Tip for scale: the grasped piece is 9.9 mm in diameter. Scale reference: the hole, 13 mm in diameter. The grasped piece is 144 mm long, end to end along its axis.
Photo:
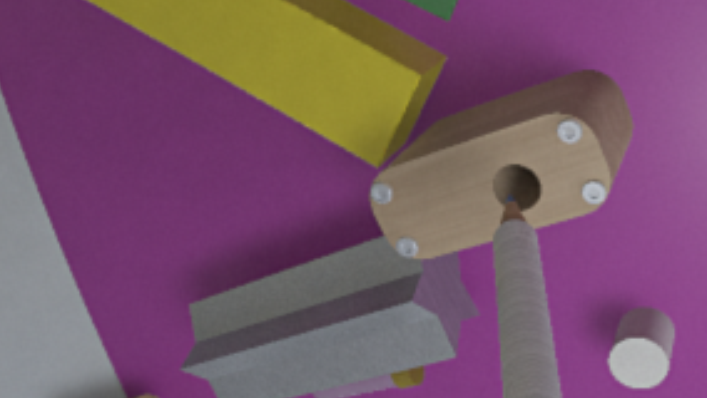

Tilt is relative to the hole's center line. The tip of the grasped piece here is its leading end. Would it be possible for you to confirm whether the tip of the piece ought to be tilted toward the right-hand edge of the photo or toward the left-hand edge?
It ought to be tilted toward the right-hand edge.
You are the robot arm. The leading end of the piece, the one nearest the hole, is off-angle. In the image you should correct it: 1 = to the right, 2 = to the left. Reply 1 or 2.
1
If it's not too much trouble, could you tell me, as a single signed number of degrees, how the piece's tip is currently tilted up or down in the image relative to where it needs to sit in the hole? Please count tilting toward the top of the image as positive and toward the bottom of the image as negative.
+3°
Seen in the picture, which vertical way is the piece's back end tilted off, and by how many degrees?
Down, 3°
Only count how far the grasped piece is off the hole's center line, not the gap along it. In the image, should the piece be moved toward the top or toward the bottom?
Bottom
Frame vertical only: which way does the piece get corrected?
Toward the bottom
